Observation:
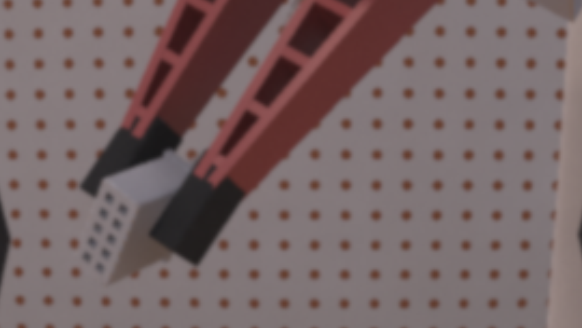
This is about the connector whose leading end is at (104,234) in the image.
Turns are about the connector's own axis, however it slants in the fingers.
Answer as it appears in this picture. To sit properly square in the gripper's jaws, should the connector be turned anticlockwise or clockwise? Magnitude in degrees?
5 degrees anticlockwise
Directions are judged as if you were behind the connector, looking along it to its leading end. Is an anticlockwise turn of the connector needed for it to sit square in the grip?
No
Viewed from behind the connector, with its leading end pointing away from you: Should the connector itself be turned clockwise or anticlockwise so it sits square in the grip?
Clockwise
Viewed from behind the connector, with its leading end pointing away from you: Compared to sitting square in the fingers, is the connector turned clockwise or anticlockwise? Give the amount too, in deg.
5 degrees anticlockwise
